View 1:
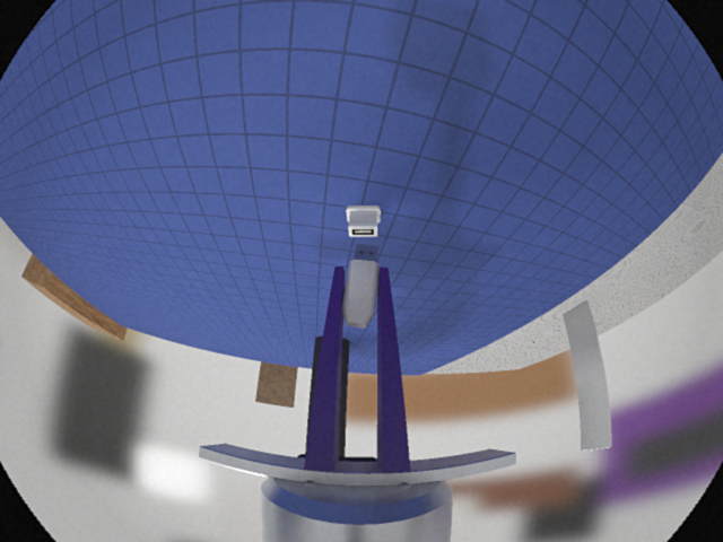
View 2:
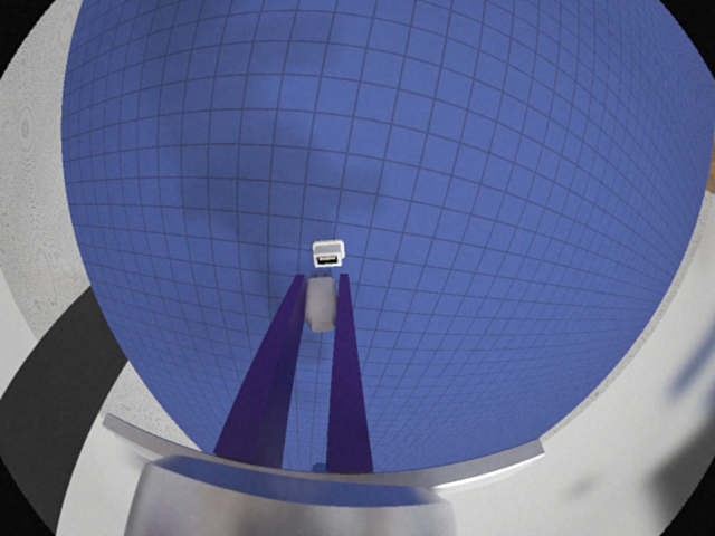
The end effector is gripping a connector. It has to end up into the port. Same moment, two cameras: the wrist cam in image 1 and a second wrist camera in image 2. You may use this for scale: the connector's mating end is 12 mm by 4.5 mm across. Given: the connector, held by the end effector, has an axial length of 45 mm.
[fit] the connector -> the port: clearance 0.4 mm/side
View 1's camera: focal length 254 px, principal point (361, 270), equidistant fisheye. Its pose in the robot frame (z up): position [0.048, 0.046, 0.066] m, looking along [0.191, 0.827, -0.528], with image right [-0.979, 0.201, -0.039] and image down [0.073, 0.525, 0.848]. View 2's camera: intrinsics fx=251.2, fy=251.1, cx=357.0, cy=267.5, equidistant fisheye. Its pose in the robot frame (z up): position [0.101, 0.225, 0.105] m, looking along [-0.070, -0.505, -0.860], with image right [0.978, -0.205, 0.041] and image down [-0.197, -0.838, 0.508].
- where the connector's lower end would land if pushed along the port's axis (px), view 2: (322, 263)
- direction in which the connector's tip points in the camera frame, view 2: [-0.13, -0.49, 0.86]
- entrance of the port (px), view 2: (327, 260)
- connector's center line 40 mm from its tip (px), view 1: (357, 315)
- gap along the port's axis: 12.1 mm
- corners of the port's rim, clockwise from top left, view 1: (351, 229), (373, 229), (373, 234), (352, 234)
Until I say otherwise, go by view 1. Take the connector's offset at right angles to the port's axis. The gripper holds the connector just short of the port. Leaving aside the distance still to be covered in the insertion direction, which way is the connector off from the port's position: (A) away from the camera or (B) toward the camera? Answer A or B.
B
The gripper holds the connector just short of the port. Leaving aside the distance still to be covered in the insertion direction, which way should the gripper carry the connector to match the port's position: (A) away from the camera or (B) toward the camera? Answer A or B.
A
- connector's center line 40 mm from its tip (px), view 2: (322, 319)
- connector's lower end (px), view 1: (367, 246)
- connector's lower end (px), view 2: (321, 273)
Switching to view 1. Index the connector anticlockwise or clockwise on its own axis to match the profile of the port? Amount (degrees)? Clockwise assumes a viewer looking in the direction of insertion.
anticlockwise, 3.4°
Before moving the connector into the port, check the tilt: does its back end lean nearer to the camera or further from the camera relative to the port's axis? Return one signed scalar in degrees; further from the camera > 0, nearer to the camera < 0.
0.7
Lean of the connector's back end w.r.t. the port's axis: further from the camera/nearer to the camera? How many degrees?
further, 0.7°
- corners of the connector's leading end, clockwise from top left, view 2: (310, 270), (331, 269), (331, 276), (311, 277)
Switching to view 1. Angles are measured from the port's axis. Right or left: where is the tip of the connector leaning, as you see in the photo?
right
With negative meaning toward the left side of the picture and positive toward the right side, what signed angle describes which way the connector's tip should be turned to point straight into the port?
-5.1°
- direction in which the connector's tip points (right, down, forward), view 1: [0.13, -0.85, 0.51]
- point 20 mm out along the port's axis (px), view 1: (361, 260)
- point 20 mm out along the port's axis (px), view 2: (325, 278)
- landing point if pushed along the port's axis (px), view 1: (367, 230)
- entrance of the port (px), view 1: (362, 231)
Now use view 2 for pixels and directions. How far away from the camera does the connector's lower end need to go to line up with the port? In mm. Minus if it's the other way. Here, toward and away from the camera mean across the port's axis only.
-2.3
